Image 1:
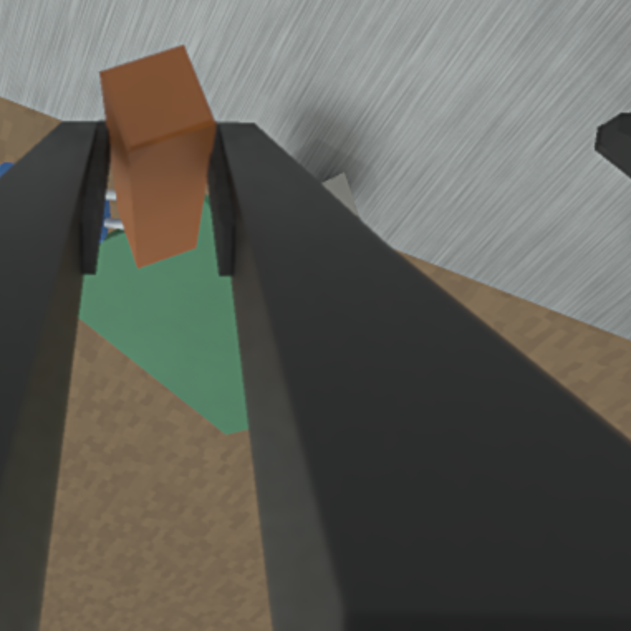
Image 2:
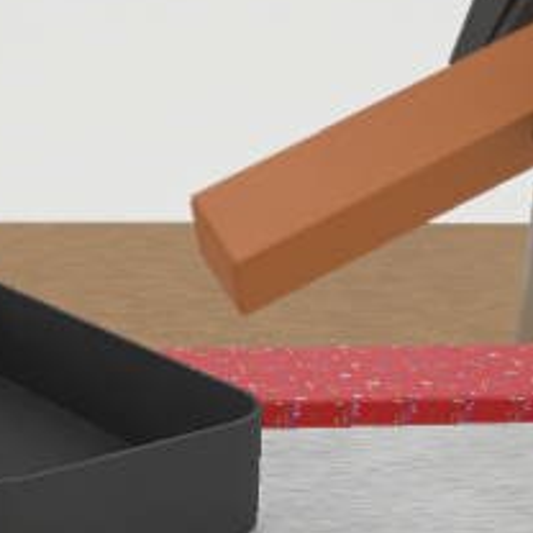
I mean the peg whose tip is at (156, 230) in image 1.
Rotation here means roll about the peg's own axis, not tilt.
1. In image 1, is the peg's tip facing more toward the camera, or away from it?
away

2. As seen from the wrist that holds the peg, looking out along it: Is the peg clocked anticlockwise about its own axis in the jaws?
yes

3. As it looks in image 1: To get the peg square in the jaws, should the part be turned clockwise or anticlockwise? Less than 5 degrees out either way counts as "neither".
clockwise

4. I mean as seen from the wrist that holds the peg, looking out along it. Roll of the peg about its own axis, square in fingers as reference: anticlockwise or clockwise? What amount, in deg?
20 degrees anticlockwise
